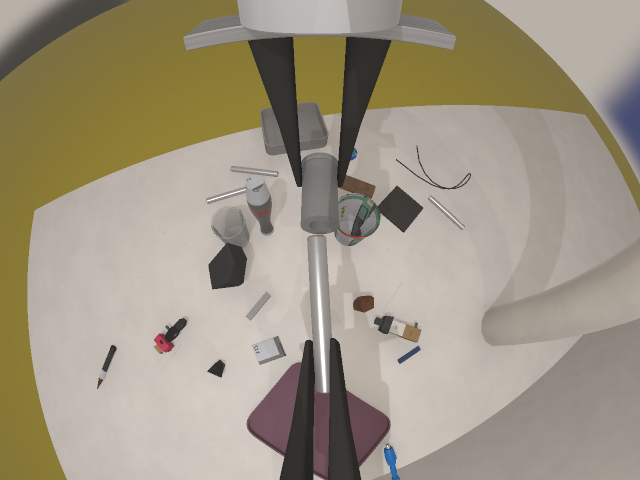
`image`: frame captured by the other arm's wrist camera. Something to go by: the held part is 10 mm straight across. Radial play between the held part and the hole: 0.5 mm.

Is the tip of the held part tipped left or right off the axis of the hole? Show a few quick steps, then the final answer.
Tip at [316, 236]
50 mm back along its center line: [321, 332]
If it were straight, that would be at [316, 333]
The difference has a component of 5.0 px right
At about 2.05 px/mm, that's 5.0 / 2.05 = 2.4 mm
Its rear end leans asin(2.4 / 50) = 3° that way, so its tip points left
Answer: left
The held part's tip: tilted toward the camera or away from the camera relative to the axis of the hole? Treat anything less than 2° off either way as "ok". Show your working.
If it were straight, the held part would be seen about 63° from end-on
It's seen about 80° from end-on
Its rear end leans 80 - 63 = 17° away from the camera, so its tip points toward the camera
Answer: toward
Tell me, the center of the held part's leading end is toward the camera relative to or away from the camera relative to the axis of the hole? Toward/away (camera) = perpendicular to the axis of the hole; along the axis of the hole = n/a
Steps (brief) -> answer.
Tip at [316, 236], hole at [320, 225]
Gap along the axis ≈ 4.5 mm
Pushed straight in, it lands at [316, 228]
Its miss has a component of 3.1 px away from the camera
Scale that way ≈ 0.91 px/mm
Offset = 3.1 / 0.91 = 3.4 mm
Answer: away
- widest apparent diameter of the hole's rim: 21 px
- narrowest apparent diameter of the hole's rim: 10 px
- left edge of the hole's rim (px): [309, 225]
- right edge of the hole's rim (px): [330, 225]
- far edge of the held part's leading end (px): [316, 237]
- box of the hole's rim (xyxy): [309, 220, 330, 230]
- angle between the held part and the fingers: 27°
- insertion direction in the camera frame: [-0.01, -0.89, 0.45]
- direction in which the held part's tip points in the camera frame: [-0.06, -0.98, 0.17]
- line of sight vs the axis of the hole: 61°
